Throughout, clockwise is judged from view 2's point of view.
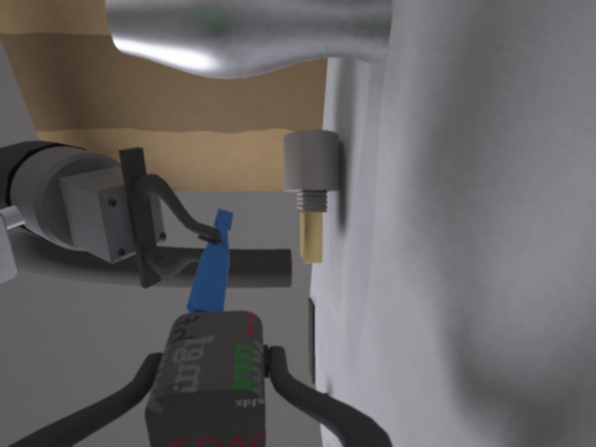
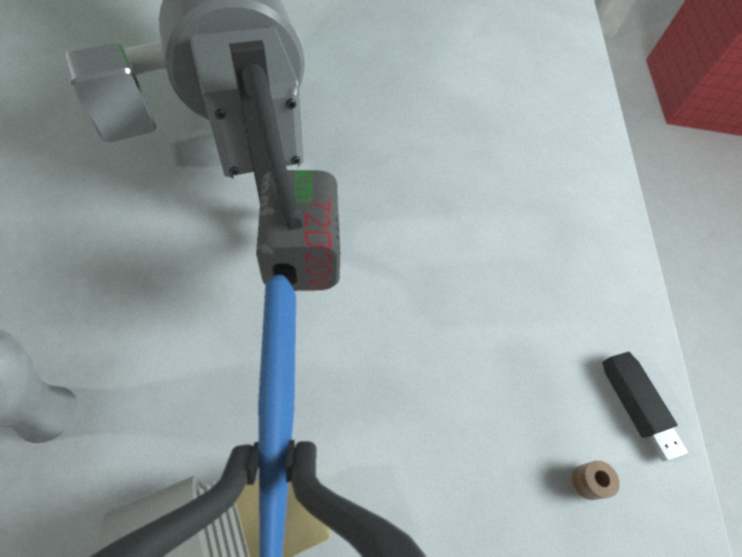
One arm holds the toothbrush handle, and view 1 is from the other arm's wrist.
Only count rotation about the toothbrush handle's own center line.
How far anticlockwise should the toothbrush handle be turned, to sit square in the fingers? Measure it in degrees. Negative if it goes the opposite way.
-19

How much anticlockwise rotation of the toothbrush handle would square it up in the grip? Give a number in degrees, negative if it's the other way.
-19

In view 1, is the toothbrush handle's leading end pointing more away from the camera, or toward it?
Toward

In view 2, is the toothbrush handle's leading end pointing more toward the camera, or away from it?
Away
